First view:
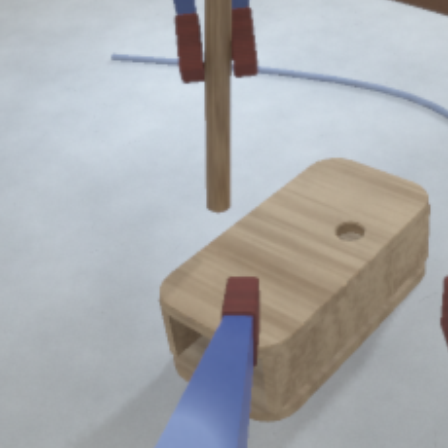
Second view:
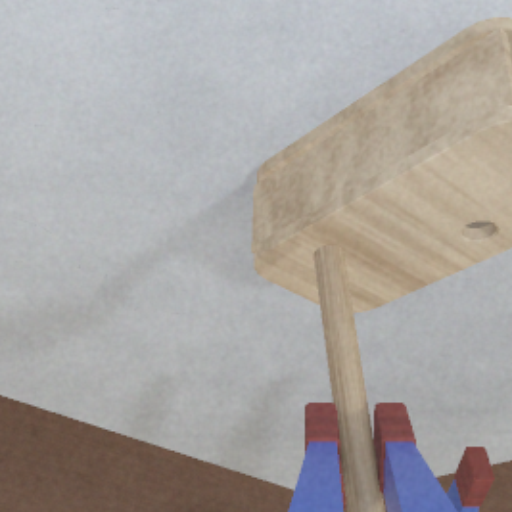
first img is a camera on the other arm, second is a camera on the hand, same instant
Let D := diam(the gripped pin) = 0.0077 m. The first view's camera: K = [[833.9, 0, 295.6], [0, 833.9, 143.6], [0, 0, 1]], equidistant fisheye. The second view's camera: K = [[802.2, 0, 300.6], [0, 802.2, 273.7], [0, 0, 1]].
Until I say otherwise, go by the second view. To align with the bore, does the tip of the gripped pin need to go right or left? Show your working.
Tip at [328, 252], bore at [479, 232]
Gap along the axis ≈ 10.5 mm
Pushed straight in, it lands at [327, 217]
Its miss has a component of 150.2 px left
Scale that way ≈ 3.84 px/mm
Offset = 150.2 / 3.84 = 39.1 mm
So: Right
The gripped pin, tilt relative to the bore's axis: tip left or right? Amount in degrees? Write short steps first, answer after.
Tip at [328, 252]
50 mm back along its center line: [355, 440]
If it were straight, that would be at [332, 444]
The difference has a component of 24.1 px right
At about 4.53 px/mm, that's 24.1 / 4.53 = 5.3 mm
Its back end leans asin(5.3 / 50) = 6° that way, so its tip points left
So: Left, 6°
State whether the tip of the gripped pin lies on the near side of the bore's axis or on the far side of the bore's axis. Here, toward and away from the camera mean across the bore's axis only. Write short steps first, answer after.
The second view: tip at [328, 252], bore at [479, 232]
The first view: tip at [218, 207], bore at [350, 231]
Let g be the gap along the axis, d the offset away from the second view's camera, and s the offset to the right in the second view
s ≈ -39.1 mm
In the second view it looks -0.3 mm out along the axis: 0.84 g + 0.54 d + 0.06 s = -0.3
In the first view it looks 8.5 mm out along the axis: 0.79 g - 0.58 d + 0.19 s = 8.5
Solving: g = 10.7 mm, d = -12.9 mm
So: Near side
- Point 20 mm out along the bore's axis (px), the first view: [348, 179]
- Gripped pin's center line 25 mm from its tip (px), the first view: [218, 137]
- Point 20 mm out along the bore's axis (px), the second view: [488, 297]
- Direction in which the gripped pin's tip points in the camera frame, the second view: [-0.10, -0.84, 0.53]
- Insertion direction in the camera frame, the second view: [0.00, -0.86, 0.51]
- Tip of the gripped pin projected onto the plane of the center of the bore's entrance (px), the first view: [222, 233]
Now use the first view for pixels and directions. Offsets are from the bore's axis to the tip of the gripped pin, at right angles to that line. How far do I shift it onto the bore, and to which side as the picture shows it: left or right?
41.0 mm to the right
